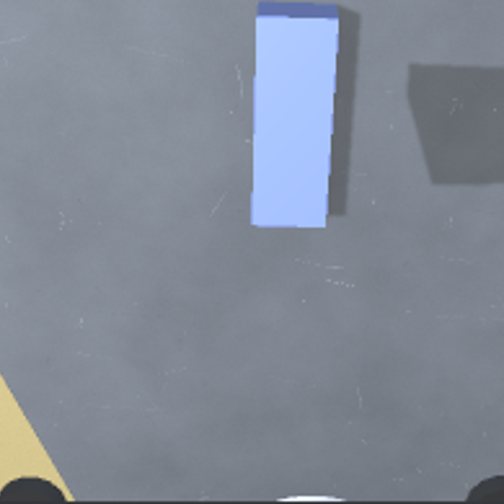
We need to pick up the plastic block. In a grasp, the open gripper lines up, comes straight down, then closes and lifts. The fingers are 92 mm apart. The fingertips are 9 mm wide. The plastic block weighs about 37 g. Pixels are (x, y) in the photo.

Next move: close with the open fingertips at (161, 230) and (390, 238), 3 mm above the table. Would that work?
No.
